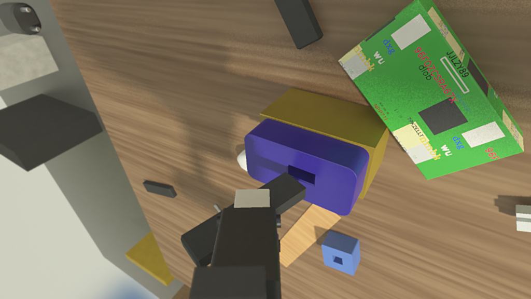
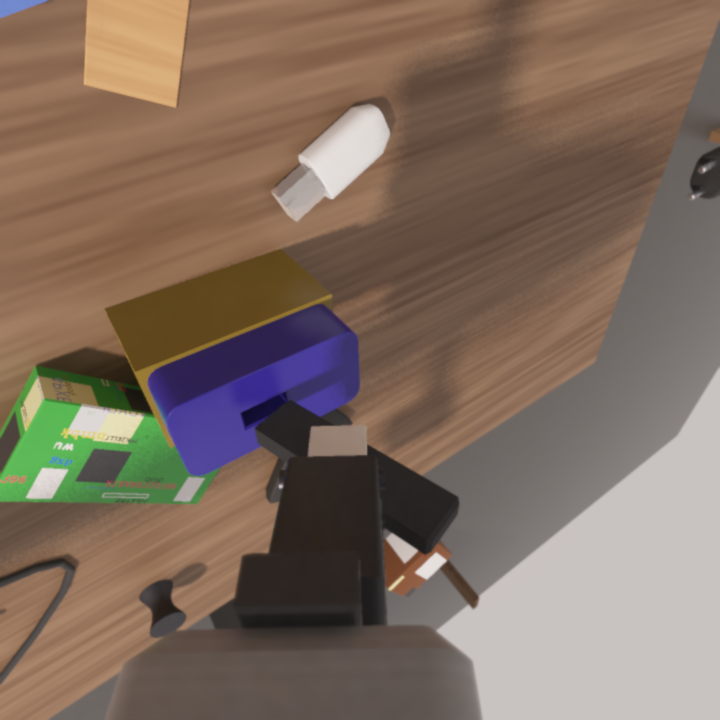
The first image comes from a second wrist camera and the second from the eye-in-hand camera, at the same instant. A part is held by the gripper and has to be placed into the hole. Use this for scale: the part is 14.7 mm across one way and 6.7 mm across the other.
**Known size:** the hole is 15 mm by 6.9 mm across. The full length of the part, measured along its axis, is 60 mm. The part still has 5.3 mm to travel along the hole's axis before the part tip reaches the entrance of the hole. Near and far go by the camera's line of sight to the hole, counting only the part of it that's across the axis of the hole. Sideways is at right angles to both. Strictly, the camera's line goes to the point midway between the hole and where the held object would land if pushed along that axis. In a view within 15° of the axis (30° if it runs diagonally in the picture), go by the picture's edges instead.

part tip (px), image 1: [296, 183]
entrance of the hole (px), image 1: [300, 175]
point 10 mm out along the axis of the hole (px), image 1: [290, 187]
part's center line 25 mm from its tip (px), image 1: [257, 209]
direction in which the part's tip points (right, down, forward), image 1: [0.78, -0.42, 0.47]
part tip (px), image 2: [271, 419]
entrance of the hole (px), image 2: [267, 410]
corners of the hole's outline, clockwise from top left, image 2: [242, 413], [287, 392], [289, 407], [246, 428]
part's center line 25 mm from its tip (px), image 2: [335, 459]
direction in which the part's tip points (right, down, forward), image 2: [-0.79, -0.38, 0.48]
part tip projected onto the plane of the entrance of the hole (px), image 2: [264, 409]
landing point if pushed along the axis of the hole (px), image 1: [301, 177]

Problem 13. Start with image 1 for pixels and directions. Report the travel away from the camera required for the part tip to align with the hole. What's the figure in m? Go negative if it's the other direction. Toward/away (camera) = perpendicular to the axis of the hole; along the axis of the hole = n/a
-0.0007

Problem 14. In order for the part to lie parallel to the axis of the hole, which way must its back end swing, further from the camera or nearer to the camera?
nearer

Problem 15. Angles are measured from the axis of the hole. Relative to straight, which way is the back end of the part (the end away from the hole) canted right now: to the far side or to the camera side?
Far side

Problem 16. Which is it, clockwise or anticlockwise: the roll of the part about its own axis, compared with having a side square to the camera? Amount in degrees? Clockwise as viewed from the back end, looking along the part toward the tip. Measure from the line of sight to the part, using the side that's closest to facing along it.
33° anticlockwise

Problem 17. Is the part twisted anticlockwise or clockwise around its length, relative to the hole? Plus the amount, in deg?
2° clockwise

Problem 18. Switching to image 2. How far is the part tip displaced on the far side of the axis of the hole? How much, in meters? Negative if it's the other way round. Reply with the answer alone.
-0.0013

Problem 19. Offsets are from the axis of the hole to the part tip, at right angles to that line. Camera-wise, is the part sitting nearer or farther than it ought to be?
nearer

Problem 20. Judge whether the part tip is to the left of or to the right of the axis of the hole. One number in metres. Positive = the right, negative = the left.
-0.0005
